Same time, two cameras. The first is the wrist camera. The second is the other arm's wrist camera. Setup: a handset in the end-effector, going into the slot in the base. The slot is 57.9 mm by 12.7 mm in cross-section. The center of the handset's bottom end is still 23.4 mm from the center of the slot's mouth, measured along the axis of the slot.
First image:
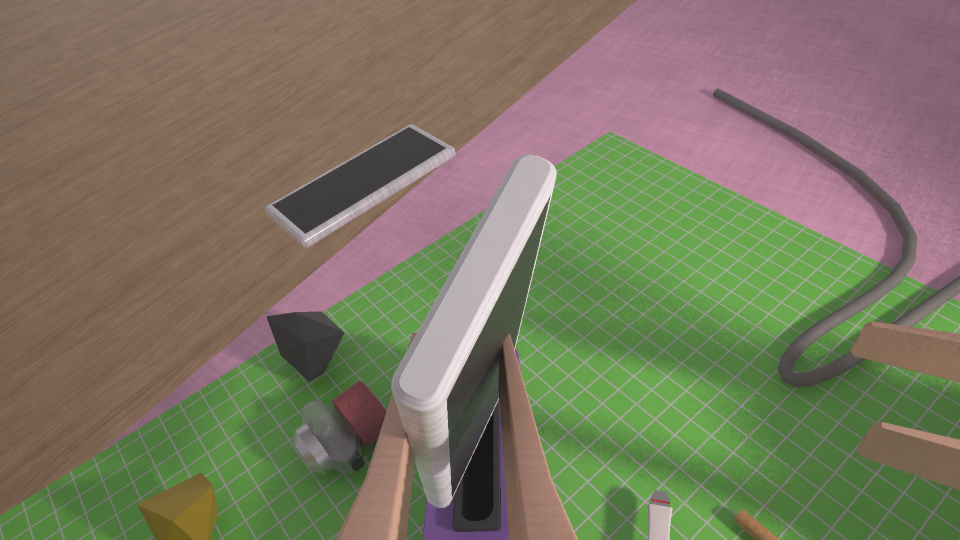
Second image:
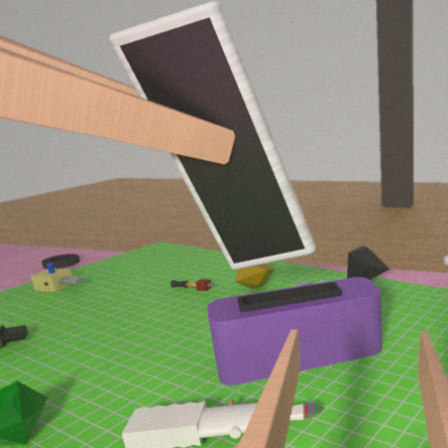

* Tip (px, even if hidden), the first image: (468, 434)
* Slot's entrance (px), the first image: (477, 447)
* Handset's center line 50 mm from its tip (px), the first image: (471, 395)
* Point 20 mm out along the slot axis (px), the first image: (471, 421)
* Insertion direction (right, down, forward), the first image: [0.11, 0.70, 0.71]
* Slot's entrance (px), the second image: (290, 293)
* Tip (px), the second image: (274, 259)
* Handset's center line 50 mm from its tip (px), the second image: (239, 183)
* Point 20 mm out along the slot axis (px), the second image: (286, 263)
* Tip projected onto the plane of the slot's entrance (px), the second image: (278, 295)
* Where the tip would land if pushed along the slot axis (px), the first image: (476, 465)
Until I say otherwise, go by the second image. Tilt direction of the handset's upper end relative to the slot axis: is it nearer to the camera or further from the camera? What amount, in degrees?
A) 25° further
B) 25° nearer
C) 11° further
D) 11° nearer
D
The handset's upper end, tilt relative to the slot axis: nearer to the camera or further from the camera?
Nearer
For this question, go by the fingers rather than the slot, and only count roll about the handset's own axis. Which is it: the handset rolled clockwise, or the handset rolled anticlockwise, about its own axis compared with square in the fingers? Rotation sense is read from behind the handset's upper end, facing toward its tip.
Clockwise
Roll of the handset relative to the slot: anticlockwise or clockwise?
Clockwise
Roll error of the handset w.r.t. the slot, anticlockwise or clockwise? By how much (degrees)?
Clockwise, 25°
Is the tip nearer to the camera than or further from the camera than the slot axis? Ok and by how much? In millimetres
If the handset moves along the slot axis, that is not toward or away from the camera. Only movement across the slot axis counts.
Nearer, 0.8 mm
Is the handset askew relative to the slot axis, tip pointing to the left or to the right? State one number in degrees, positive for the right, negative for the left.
+16
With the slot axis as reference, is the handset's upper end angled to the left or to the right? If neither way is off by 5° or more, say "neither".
Left
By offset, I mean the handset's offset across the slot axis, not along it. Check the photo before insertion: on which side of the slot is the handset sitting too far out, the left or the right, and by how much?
The left, 7.3 mm
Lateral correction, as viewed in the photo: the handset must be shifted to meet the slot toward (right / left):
Right
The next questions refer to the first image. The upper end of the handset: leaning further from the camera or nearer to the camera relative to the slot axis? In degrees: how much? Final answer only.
Nearer, 19°
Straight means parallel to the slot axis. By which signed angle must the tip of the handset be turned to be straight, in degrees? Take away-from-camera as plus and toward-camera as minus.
-19°
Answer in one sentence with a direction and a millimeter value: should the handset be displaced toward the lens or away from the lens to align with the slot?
It should be displaced 7.1 mm away from the lens.
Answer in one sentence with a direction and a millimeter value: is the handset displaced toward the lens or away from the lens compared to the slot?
It is displaced 7.1 mm toward the lens.
